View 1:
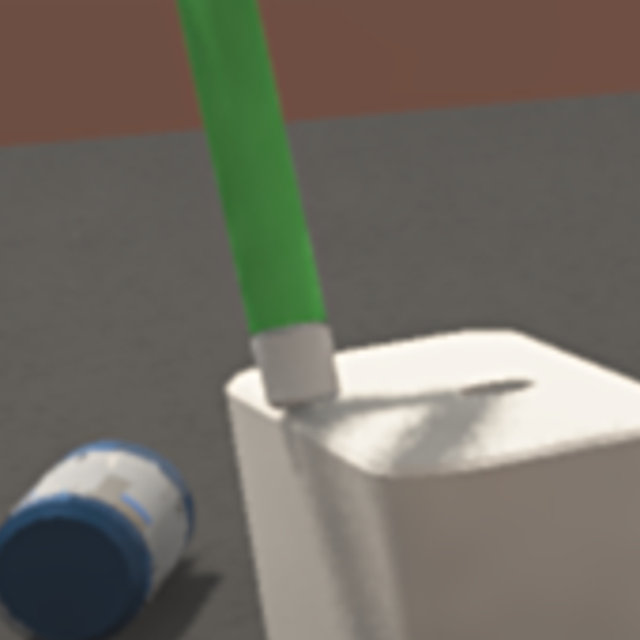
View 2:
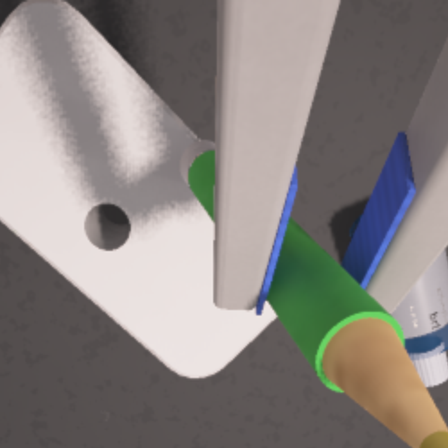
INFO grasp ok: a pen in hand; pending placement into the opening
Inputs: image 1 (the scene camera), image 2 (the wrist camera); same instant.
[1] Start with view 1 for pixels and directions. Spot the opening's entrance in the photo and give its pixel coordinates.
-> (498, 387)
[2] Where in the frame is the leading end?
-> (305, 404)
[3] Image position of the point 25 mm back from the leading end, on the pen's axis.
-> (267, 232)
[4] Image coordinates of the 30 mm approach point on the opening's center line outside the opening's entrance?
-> (469, 184)
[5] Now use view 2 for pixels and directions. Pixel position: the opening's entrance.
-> (107, 227)
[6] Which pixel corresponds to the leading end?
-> (201, 163)
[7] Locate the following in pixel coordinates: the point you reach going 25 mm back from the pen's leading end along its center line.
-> (227, 194)
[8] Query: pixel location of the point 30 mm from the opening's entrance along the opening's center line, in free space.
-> (92, 252)
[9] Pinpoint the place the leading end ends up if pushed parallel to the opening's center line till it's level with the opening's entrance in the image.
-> (201, 163)
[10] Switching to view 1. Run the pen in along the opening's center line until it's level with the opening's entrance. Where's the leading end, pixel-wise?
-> (306, 412)
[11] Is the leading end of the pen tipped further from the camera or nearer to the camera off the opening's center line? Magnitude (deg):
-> 13° nearer
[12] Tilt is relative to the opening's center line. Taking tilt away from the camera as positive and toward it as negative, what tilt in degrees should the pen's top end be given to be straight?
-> -13°
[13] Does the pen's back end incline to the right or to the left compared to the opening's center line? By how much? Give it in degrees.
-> 4° left
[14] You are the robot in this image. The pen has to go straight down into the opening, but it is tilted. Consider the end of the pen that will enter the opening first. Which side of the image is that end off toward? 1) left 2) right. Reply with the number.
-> 2
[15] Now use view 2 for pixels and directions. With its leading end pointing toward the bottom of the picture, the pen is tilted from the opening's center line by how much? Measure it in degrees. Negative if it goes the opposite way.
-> -9
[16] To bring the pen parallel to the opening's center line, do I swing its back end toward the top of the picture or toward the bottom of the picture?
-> up
